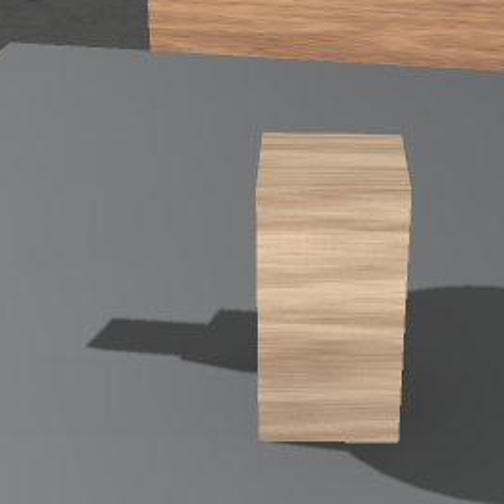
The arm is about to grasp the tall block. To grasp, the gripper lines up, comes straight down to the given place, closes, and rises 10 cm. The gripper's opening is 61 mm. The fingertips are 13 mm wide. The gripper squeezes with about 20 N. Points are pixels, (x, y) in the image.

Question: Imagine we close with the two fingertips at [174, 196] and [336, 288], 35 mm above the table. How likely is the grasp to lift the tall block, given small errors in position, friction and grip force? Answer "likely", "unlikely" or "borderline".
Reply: unlikely
